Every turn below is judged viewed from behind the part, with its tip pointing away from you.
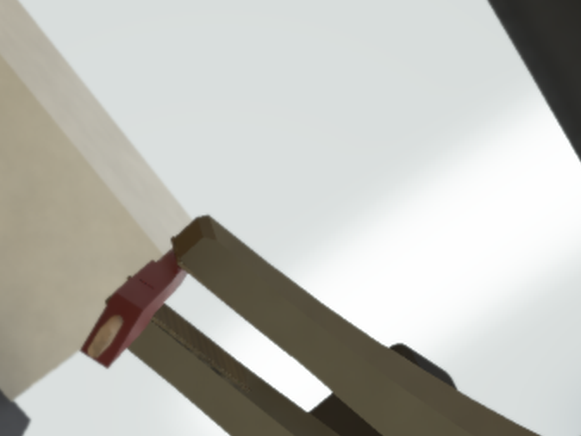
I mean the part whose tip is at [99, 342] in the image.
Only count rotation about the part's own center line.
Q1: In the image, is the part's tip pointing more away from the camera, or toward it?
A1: toward
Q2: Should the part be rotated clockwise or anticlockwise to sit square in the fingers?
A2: anticlockwise
